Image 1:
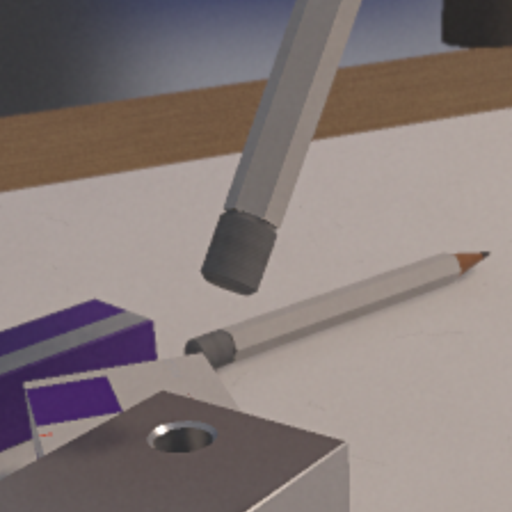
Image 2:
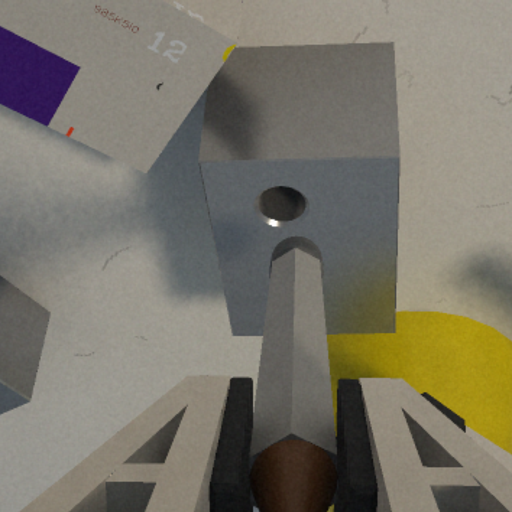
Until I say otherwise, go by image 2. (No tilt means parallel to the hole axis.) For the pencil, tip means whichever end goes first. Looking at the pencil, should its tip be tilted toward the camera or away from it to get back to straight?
toward

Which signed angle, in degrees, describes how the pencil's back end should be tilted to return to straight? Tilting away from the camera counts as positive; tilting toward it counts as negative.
+35°

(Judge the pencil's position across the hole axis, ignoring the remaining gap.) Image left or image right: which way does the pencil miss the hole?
Image right

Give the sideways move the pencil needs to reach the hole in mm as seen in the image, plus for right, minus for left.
-3.3 mm

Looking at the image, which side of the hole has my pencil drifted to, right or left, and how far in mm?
Right, 3.3 mm

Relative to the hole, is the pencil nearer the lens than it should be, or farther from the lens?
Nearer
